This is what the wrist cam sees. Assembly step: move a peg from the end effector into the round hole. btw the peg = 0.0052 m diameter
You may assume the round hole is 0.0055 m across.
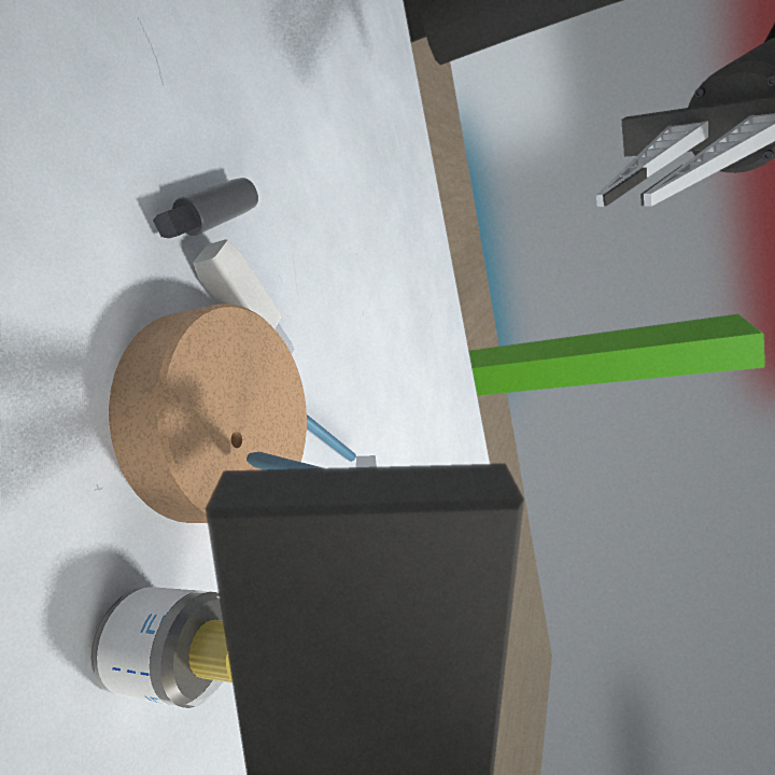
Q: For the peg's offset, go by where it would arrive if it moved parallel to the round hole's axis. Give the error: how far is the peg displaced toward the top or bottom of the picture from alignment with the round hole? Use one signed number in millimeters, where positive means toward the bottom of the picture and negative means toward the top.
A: +6 mm
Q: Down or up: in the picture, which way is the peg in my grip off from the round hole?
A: down
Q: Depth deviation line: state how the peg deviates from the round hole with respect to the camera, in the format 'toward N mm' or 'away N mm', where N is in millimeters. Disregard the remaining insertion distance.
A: toward 2 mm
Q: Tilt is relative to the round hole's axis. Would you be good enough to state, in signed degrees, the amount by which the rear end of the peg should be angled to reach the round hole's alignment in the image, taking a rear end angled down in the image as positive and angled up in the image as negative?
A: -14.8°
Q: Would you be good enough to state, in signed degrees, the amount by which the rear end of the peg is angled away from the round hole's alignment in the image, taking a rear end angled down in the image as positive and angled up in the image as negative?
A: +14.8°
